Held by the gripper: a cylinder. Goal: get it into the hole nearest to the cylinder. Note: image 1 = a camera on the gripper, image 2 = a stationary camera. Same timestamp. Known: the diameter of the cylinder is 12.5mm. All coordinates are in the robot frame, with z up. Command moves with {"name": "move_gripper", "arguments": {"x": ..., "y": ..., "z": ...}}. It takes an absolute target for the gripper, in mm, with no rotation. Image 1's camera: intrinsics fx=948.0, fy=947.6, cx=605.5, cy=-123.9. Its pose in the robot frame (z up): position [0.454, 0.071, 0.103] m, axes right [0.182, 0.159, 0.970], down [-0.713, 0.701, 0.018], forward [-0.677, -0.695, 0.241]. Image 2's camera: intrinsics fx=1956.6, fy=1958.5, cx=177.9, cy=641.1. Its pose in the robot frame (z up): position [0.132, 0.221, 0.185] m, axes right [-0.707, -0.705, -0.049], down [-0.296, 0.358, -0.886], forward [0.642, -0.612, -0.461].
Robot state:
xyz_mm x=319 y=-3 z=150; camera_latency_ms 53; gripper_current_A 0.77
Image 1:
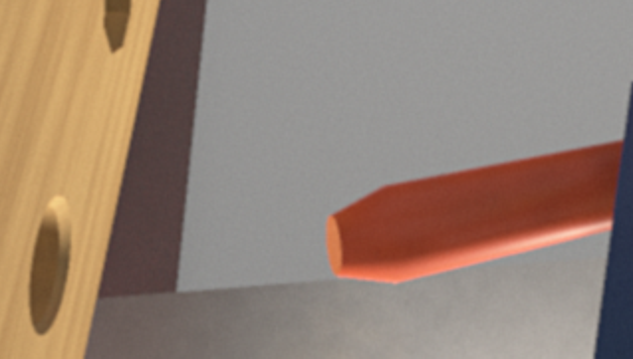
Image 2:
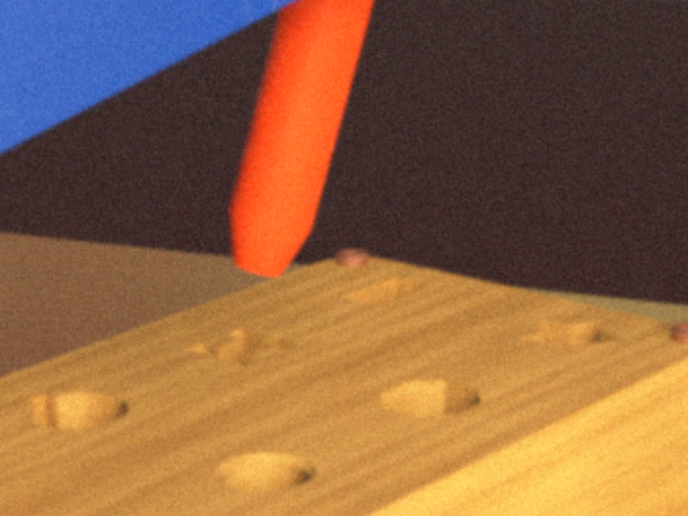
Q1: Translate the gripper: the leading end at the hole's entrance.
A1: {"name": "move_gripper", "arguments": {"x": 319, "y": -3, "z": 117}}
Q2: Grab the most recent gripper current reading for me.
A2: 0.77 A
